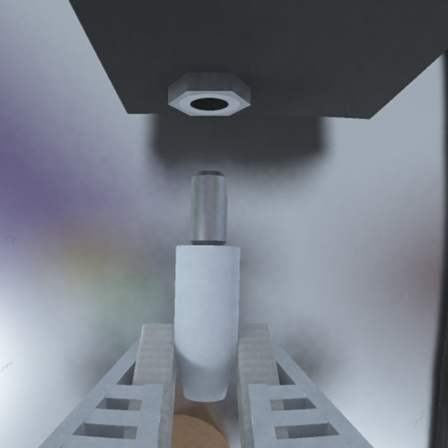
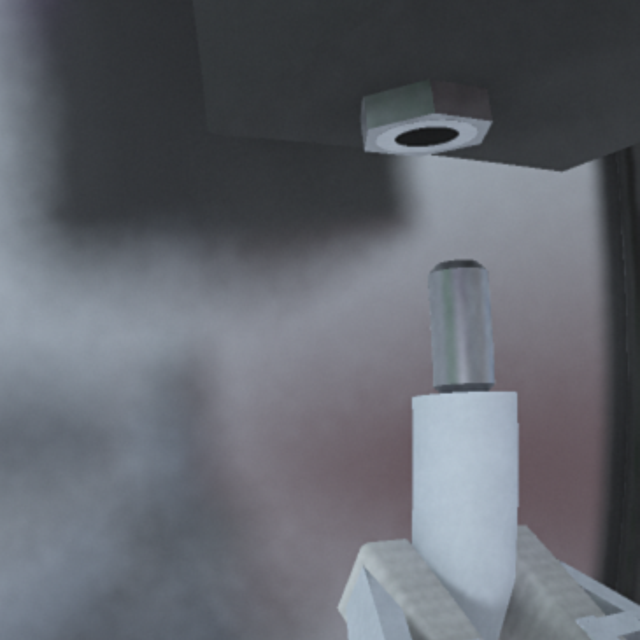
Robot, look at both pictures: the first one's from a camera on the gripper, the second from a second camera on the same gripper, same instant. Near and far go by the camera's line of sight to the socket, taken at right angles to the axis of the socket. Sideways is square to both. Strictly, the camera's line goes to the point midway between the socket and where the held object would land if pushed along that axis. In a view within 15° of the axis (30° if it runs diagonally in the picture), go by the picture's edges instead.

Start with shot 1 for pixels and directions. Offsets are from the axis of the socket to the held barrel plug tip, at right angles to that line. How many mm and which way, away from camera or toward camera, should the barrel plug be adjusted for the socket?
2 mm away from the camera.
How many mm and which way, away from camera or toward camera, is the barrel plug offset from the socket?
2 mm toward the camera.
